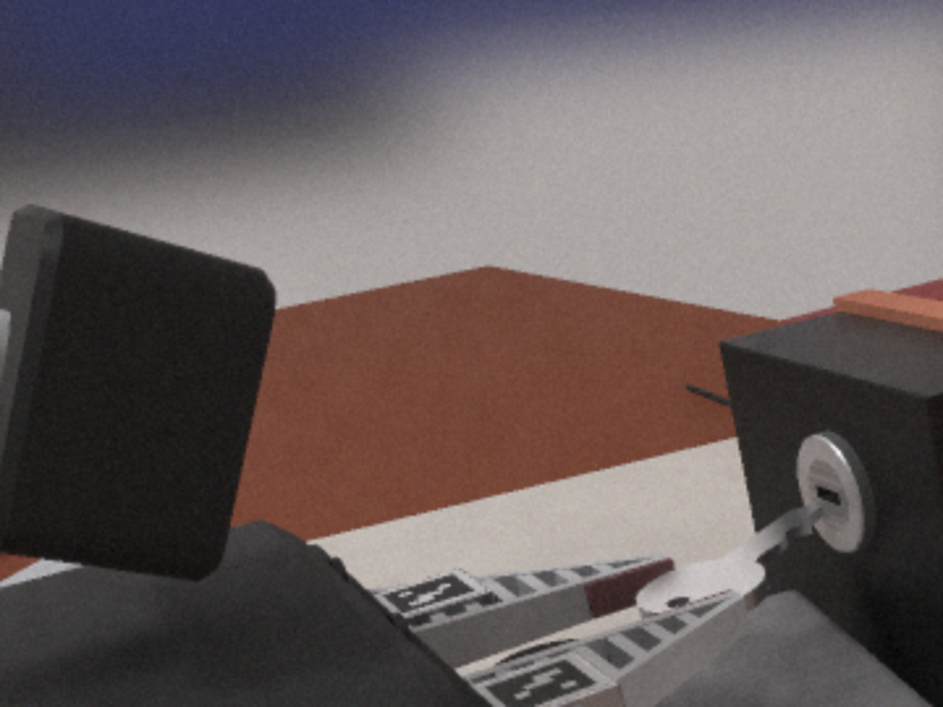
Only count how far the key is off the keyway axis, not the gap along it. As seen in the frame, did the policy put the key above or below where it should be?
Below
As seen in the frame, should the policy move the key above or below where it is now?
Above
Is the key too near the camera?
No
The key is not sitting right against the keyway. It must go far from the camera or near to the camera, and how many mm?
Near to the camera, by 5 mm.
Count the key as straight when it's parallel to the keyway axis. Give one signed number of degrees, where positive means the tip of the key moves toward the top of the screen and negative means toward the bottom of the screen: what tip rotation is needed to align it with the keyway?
-11
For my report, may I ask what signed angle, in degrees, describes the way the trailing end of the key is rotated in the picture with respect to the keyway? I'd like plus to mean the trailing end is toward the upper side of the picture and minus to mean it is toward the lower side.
-11°
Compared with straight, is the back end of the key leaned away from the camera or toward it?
Toward the camera
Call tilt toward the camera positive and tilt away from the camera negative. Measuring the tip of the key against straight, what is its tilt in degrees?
-24°
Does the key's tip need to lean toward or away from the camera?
It needs to lean toward the camera.
